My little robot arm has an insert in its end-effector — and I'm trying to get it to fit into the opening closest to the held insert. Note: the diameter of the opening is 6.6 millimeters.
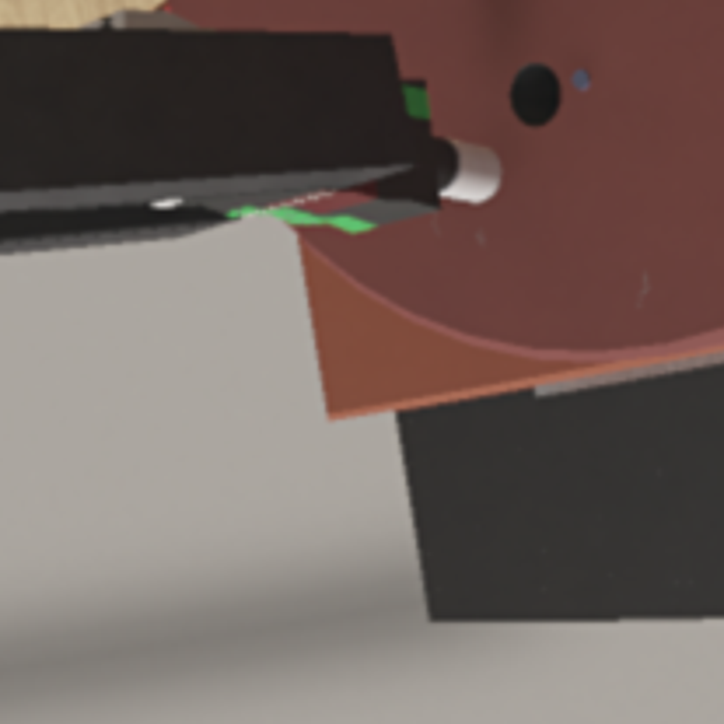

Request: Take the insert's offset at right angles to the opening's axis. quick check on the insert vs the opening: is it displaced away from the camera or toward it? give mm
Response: away from the camera, 4.4 mm
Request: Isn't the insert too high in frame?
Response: No
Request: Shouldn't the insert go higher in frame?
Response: Yes
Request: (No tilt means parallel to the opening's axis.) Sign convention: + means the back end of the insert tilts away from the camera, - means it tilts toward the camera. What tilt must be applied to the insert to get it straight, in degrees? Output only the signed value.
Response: +5
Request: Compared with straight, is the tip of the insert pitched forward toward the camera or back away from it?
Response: The tip is pitched back away from the camera.
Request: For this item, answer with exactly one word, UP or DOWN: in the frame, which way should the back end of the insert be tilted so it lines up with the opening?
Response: DOWN
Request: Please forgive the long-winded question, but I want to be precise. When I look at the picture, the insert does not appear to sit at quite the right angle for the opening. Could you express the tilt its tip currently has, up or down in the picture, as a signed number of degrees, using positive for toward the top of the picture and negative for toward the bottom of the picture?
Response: -7°
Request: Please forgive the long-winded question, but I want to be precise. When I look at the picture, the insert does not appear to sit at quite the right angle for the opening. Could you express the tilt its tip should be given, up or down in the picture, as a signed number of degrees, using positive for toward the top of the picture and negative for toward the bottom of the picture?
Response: +7°
